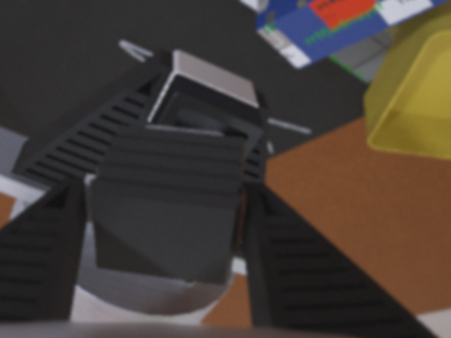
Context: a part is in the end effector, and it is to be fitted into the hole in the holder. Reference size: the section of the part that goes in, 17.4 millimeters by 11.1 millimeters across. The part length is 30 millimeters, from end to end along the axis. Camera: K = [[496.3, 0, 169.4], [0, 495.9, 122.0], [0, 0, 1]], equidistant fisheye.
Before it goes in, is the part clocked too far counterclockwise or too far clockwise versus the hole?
counterclockwise

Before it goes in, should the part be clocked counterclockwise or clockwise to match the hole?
clockwise

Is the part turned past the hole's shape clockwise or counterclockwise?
counterclockwise

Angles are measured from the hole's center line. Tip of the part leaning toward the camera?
No

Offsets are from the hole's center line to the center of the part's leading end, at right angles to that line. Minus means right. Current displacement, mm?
5.0 mm

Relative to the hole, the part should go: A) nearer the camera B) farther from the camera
B

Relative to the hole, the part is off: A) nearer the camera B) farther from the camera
A

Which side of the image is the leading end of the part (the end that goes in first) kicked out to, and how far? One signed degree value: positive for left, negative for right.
-8°

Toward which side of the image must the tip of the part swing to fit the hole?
Left
